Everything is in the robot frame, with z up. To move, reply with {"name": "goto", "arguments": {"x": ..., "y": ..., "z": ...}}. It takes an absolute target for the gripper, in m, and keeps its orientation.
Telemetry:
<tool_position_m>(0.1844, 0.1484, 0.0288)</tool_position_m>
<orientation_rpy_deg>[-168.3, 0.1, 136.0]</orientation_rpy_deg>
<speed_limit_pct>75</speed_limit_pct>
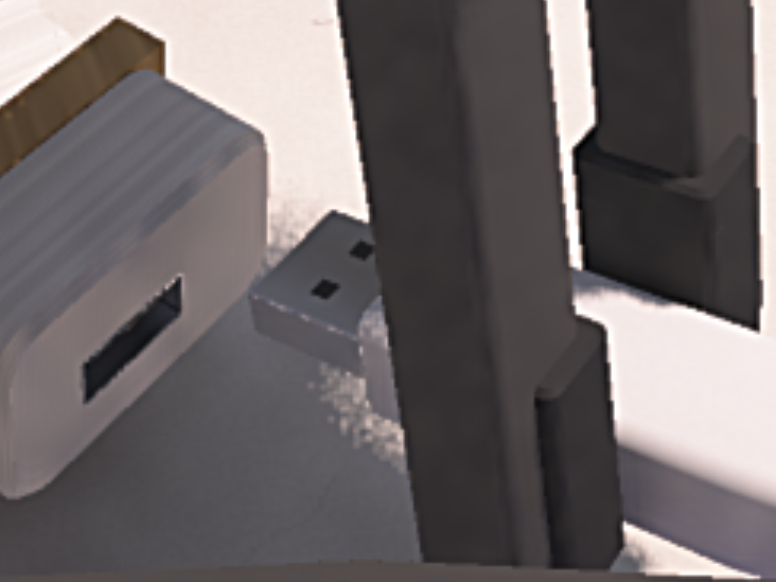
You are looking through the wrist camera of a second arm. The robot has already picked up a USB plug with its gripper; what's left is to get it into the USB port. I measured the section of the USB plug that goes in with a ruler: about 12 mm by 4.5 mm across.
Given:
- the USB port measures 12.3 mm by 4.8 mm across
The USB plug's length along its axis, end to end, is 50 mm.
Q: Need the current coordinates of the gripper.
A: (0.1844, 0.1484, 0.0288)
